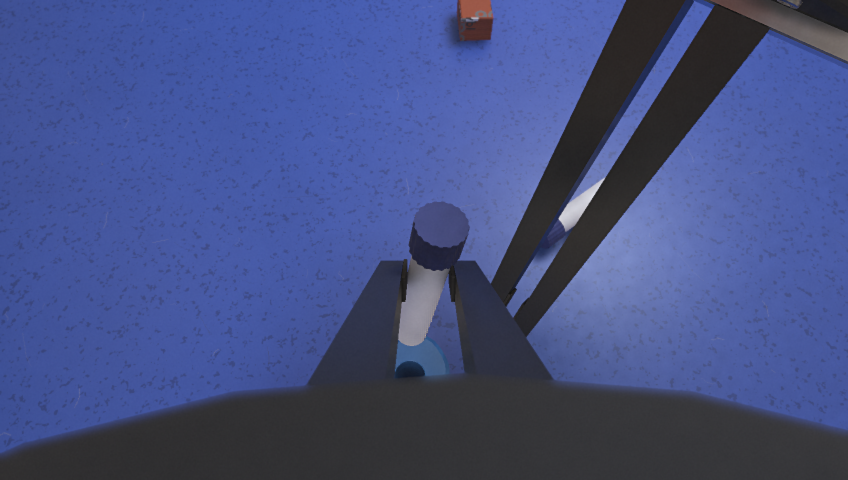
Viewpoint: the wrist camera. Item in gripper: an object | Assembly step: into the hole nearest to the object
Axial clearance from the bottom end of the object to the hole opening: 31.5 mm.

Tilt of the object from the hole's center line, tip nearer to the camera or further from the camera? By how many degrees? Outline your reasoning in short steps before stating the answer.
If it were straight, the object would be seen about 19° from end-on
It's seen about 24° from end-on
Its top leans 24 - 19 = 5° further from the camera, so its tip points nearer to the camera
Answer: nearer, 5°
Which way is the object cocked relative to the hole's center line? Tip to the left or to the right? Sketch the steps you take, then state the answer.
Tip at (410, 331)
50 mm back along its center line: (433, 251)
If it were straight, that would be at (405, 266)
The difference has a component of 30.3 px to the right
At about 4.0 px/mm, that's 30.3 / 4.0 = 7.6 mm
Its top leans asin(7.6 / 50) = 9° that way, so its tip points to the left
Answer: left
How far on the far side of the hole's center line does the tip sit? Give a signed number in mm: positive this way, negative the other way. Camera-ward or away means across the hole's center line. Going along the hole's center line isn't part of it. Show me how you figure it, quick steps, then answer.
Tip at (410, 331), hole at (409, 375)
Gap along the axis ≈ 31.5 mm
Pushed straight in, it lands at (412, 358)
Its miss has a component of 16.6 px further from the camera
Scale that way ≈ 2.61 px/mm
Offset = 16.6 / 2.61 = 6.4 mm
Answer: 6.4
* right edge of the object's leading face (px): (424, 331)
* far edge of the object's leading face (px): (409, 318)
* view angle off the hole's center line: 14°
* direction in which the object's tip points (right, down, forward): [-0.14, 0.55, 0.83]
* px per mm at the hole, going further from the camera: 2.7
